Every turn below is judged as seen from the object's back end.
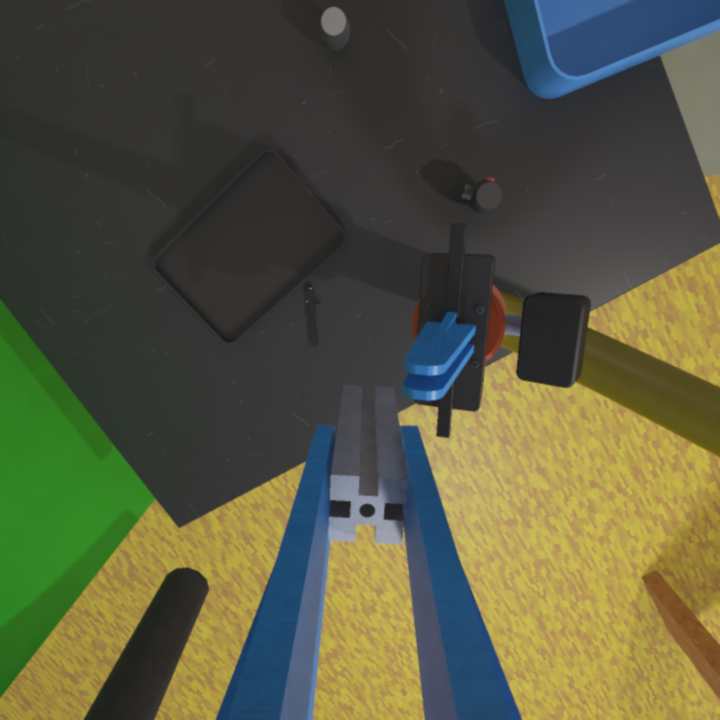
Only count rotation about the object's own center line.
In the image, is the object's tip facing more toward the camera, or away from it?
away
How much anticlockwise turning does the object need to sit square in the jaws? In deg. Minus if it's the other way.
4
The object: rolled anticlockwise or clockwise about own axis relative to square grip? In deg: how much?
clockwise, 4 deg
